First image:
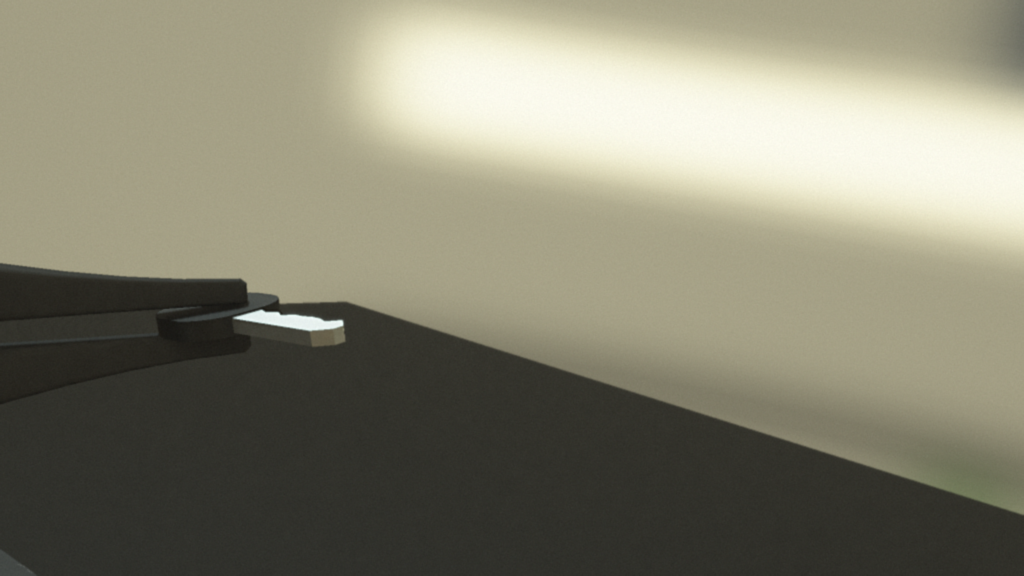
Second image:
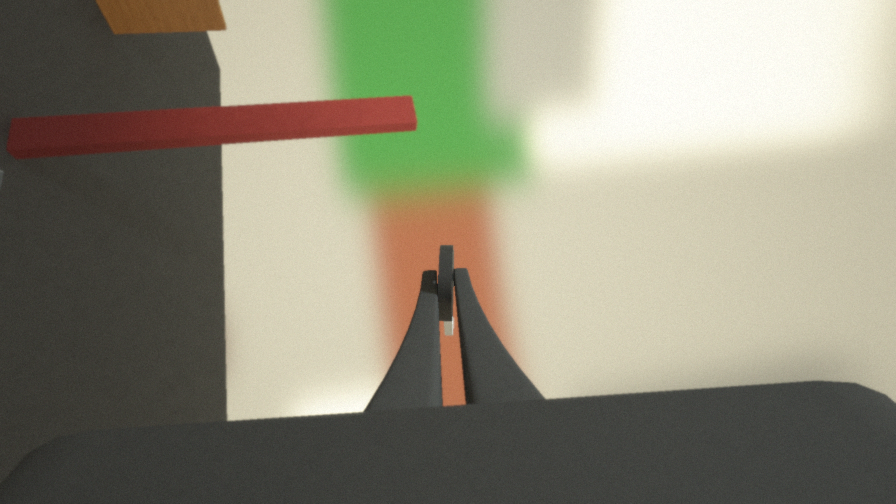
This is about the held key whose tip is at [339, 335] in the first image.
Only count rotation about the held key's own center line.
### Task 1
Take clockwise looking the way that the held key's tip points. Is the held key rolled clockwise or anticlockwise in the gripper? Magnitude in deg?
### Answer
clockwise, 6 degrees
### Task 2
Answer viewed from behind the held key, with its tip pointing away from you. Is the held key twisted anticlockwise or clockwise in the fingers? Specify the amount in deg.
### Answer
clockwise, 6 degrees
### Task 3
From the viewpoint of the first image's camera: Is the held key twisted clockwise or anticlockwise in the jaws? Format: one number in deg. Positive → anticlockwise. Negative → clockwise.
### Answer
6
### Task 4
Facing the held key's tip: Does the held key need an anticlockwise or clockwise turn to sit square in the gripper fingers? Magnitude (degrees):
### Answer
clockwise, 6 degrees
